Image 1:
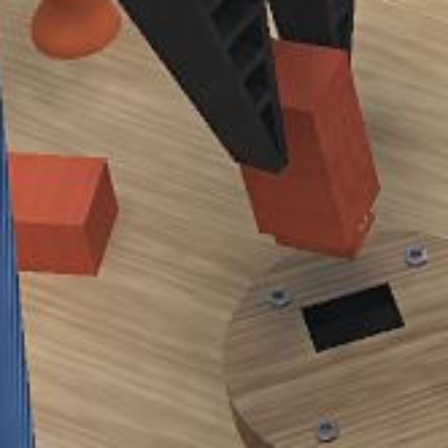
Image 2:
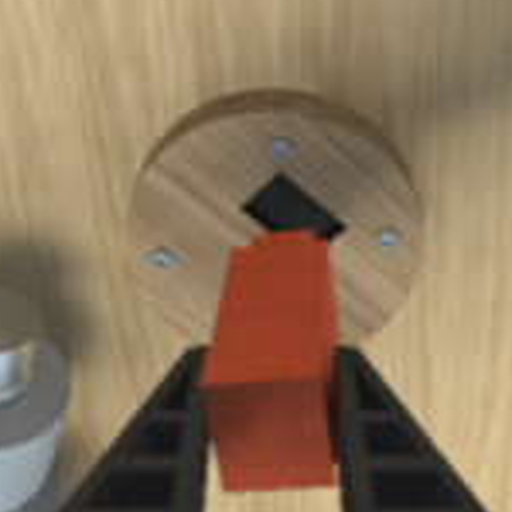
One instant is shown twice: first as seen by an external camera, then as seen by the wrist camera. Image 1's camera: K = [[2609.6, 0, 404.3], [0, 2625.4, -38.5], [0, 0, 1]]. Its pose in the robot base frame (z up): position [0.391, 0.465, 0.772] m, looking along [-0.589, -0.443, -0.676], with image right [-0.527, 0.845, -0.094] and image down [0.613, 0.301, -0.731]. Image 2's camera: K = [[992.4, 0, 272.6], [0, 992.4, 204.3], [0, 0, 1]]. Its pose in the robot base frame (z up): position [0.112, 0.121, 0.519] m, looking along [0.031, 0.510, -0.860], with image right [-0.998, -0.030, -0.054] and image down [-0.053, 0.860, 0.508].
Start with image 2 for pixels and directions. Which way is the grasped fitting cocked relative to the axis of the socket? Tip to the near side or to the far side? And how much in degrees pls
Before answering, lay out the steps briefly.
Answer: If it were straight, the grasped fitting would be seen about 35° from end-on
It's seen about 31° from end-on
Its tail end leans 35 - 31 = 4° to the near side, so its tip points to the far side
Answer: 4 deg to the far side
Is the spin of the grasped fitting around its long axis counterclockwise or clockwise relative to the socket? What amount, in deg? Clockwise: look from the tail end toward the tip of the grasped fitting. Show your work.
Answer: Across its tip, its midline runs from (261, 274) to (317, 270)
Matched to the socket, that would run from (270, 289) to (309, 255)
So it's rolled about 39° clockwise
Answer: 39 deg clockwise
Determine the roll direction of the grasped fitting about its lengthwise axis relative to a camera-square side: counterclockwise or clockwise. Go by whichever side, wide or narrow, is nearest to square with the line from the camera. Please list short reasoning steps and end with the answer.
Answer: Across its tip, its midline runs from (261, 274) to (317, 270)
Square to the camera, that would run from (261, 269) to (317, 275)
So it's rolled about 14° counterclockwise
Answer: counterclockwise
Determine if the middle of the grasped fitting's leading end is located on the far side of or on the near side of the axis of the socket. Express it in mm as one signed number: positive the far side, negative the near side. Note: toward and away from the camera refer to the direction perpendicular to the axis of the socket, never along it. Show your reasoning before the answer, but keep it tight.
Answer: Image 2: tip at (289, 272), socket at (293, 218)
Image 1: tip at (326, 233), socket at (352, 317)
Let g be the gap along the axis, d the offset away from image 2's camera, and s the offset to the right in image 2
s ≈ 0.0 mm
In image 2 it looks 10.2 mm out along the axis: 0.52 g + 0.85 d = 10.2
In image 1 it looks 17.8 mm out along the axis: 0.64 g - 0.51 d + 0.58 s = 17.8
Solving: g = 25.1 mm, d = -3.4 mm
Answer: -3.4
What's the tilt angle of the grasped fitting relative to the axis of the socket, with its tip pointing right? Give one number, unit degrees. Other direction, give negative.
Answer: 1
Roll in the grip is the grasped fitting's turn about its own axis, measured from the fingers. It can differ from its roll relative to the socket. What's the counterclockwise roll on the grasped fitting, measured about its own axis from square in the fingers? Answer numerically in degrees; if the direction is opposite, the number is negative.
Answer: 8
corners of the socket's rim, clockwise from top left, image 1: (300, 308), (388, 282), (405, 326), (316, 353)
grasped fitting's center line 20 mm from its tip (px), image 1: (308, 168)
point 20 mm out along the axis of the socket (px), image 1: (342, 255)
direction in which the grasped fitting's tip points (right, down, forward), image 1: [0.16, 0.73, 0.66]
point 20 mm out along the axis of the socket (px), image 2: (289, 271)
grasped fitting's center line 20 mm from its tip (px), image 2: (282, 332)
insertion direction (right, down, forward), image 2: [0.05, -0.51, 0.86]
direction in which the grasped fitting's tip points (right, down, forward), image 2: [0.08, -0.45, 0.89]
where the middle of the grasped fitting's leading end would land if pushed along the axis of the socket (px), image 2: (294, 204)
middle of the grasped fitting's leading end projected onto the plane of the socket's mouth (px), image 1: (339, 311)
